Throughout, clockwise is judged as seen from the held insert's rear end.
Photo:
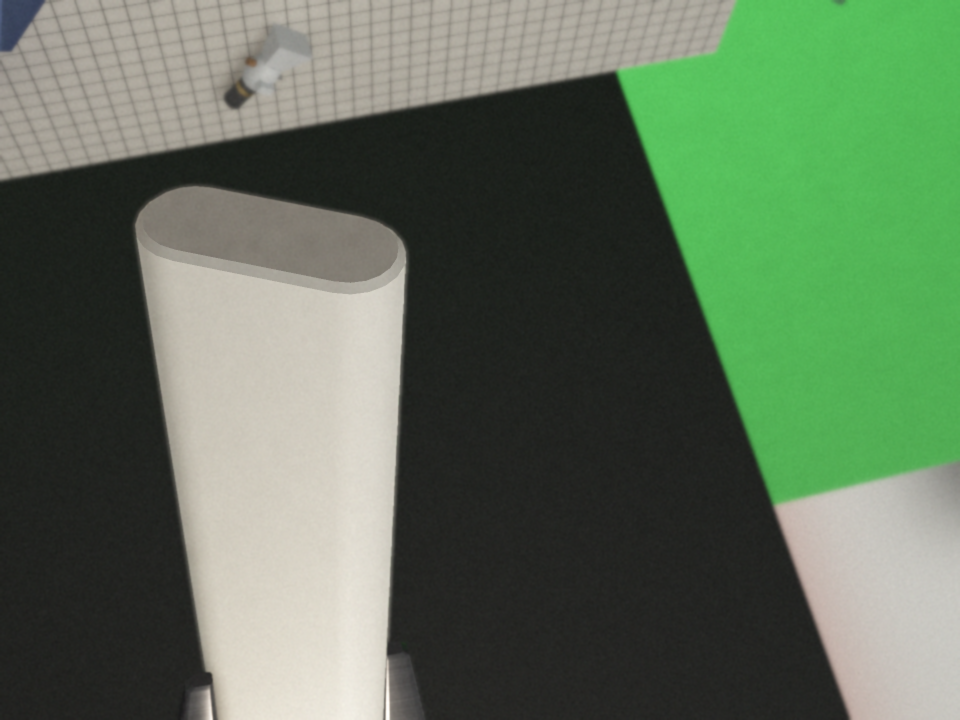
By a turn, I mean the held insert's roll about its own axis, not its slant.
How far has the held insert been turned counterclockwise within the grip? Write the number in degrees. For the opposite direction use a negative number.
25
